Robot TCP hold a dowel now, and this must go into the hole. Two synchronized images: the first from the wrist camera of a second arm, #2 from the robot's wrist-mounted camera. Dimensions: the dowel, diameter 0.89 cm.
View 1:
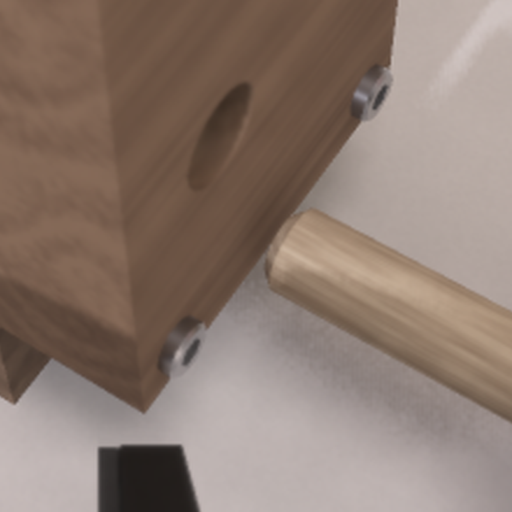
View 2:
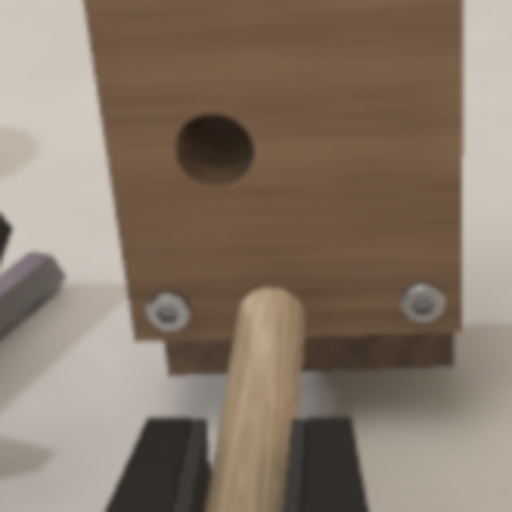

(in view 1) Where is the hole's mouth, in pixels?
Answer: (221, 137)
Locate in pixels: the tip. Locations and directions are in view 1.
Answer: (281, 243)
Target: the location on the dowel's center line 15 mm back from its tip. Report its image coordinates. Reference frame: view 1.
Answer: (420, 318)
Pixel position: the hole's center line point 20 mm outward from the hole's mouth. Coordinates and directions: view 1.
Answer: (434, 247)
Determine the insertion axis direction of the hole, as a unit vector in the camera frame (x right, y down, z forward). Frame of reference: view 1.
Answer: [-0.81, -0.44, 0.37]
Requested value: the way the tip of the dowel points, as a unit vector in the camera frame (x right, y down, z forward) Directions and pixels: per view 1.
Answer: [-0.81, -0.44, 0.37]
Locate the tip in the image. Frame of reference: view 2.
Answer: (272, 311)
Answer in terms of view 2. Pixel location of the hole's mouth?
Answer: (214, 150)
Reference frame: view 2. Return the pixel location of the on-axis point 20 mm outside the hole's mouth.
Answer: (195, 224)
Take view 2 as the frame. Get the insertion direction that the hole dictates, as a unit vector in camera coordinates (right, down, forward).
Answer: [0.00, -0.46, 0.89]
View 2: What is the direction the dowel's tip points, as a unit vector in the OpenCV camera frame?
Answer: [0.00, -0.46, 0.89]
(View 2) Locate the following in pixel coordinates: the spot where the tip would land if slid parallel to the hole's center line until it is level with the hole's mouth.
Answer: (273, 301)
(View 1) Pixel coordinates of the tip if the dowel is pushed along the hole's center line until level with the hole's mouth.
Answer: (257, 230)
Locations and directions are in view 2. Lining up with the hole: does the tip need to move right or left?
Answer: Left
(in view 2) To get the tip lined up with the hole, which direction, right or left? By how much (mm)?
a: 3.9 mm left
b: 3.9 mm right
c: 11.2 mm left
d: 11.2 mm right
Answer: c
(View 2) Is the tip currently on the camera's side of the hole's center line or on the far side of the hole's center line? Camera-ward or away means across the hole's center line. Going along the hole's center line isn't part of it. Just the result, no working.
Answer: Far side
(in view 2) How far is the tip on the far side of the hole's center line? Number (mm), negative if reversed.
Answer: 20.6
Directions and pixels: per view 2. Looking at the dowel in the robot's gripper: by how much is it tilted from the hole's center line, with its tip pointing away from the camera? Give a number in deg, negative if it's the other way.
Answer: 0
